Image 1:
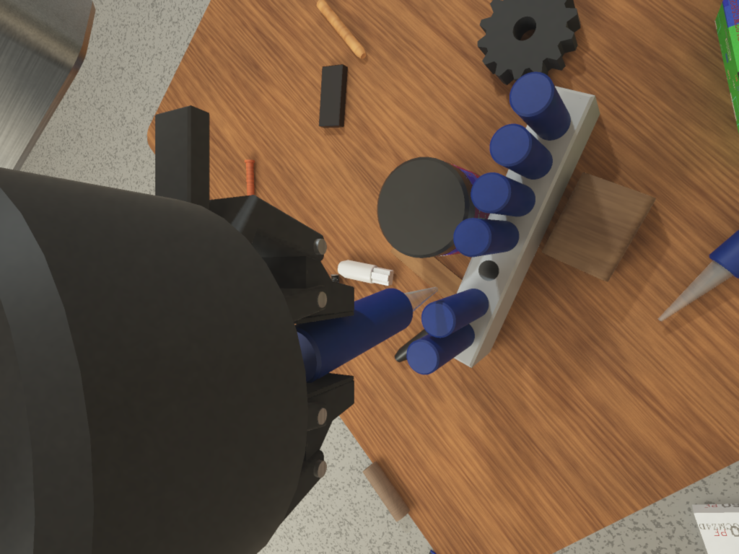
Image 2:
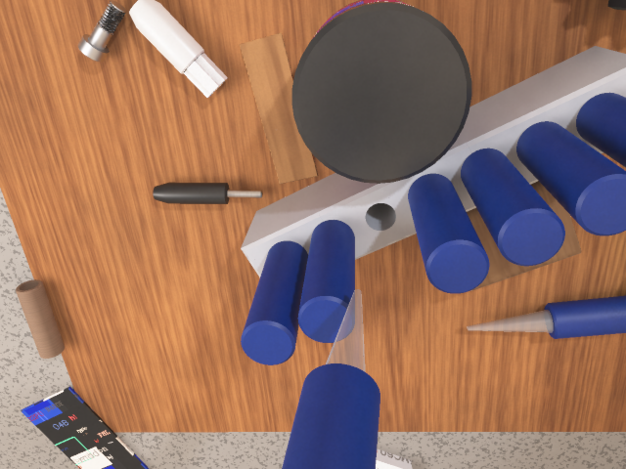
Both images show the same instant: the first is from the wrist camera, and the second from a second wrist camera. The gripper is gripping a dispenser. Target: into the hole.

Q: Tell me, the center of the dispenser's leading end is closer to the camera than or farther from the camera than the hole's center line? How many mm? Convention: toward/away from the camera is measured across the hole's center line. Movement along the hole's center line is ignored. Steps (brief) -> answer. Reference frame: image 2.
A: Image 2: tip at [357, 292], hole at [380, 217]
Image 1: tip at [435, 289], hole at [488, 270]
Let g be the gap along the axis, d the offset away from image 2's camera, and s the offset to the right in image 2
s ≈ -9.8 mm
In image 2 it looks 22.5 mm out along the axis: 0.41 g + 0.91 d + 0.05 s = 22.5
In image 1 it looks 27.0 mm out along the axis: 0.28 g - 0.45 d - 0.85 s = 27.0
Solving: g = 62.2 mm, d = -2.8 mm
Final answer: closer, 2.8 mm
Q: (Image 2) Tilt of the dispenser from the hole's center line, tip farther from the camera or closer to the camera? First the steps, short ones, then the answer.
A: If it were straight, the dispenser would be seen about 32° from end-on
It's seen about 35° from end-on
Its back end leans 35 - 32 = 3° farther from the camera, so its tip points closer to the camera
Final answer: closer
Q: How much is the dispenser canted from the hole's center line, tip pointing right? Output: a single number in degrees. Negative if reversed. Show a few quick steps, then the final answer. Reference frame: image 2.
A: Tip at [357, 292]
50 mm back along its center line: [337, 417]
If it were straight, that would be at [359, 411]
The difference has a component of 22.2 px left
At about 4.43 px/mm, that's 22.2 / 4.43 = 5.0 mm
Its back end leans asin(5.0 / 50) = 6° that way, so its tip points right
Final answer: 6
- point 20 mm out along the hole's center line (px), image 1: [478, 273]
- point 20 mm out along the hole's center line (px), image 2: [383, 238]
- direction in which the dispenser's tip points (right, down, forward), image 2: [0.18, -0.47, 0.86]
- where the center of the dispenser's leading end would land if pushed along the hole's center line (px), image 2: [356, 212]
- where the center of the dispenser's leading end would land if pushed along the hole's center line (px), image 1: [474, 278]
